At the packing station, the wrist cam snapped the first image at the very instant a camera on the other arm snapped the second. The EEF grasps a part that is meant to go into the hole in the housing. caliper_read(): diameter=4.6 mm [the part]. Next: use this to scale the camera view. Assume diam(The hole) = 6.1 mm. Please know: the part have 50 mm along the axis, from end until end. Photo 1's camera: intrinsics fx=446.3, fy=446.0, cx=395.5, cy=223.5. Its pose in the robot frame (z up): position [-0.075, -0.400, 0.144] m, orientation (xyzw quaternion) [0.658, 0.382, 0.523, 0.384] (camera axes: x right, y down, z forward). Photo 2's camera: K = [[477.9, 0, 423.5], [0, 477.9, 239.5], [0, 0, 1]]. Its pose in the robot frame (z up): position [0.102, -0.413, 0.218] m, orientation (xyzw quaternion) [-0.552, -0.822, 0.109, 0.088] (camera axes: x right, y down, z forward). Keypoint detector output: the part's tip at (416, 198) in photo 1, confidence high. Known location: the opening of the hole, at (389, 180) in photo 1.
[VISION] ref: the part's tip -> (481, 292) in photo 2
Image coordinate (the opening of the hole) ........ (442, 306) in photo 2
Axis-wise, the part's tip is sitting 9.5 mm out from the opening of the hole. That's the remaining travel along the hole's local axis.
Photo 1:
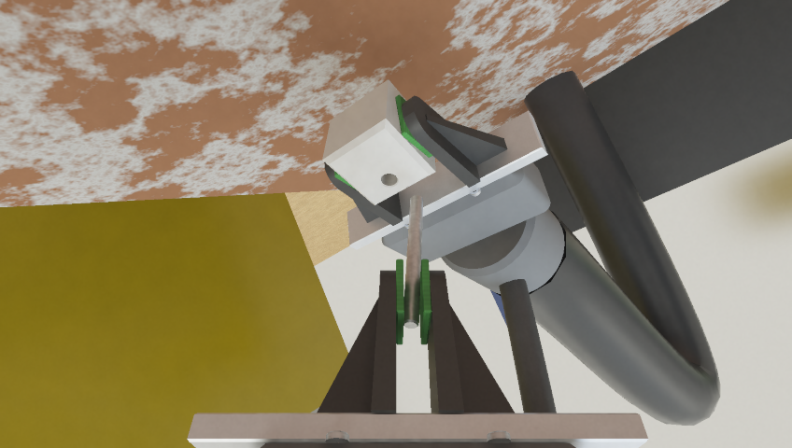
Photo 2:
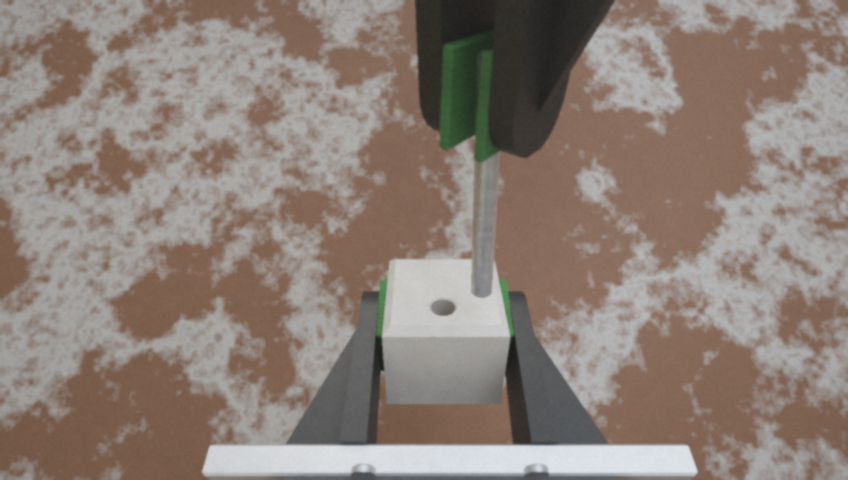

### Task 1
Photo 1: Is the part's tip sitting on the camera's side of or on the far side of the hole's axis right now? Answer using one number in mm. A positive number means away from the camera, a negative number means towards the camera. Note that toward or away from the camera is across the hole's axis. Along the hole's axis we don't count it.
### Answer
-0.1

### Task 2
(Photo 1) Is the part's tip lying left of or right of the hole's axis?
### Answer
Right

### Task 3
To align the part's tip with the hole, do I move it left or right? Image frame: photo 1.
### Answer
Left
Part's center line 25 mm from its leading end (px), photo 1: (414, 254)
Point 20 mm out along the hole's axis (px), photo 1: (387, 220)
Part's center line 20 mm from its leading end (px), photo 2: (484, 213)
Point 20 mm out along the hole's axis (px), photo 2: (444, 237)
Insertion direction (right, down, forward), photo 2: [0.00, 0.83, 0.56]
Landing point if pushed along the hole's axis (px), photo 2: (478, 324)
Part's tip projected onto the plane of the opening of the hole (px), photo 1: (416, 180)

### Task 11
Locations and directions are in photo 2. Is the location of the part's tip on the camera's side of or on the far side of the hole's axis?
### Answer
Camera's side

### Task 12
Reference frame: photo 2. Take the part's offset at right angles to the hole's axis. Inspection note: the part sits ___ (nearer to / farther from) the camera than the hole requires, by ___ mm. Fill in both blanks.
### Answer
Nearer to, 5.3 mm
